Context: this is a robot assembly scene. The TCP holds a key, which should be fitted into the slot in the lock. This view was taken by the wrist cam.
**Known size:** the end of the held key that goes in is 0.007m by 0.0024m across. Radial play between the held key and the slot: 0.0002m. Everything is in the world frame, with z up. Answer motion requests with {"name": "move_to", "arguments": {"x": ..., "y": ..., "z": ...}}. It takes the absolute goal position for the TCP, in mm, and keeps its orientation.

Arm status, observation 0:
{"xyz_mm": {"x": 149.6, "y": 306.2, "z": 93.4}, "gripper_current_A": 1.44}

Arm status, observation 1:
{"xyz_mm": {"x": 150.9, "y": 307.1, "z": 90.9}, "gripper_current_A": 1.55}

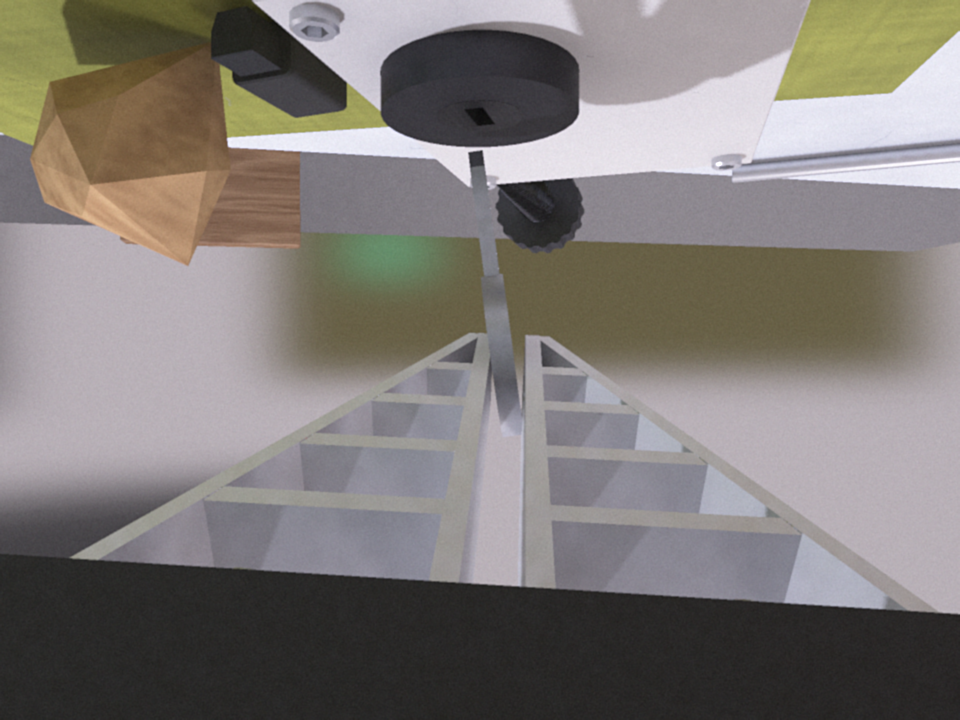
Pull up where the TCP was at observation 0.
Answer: {"x": 149.6, "y": 306.2, "z": 93.4}
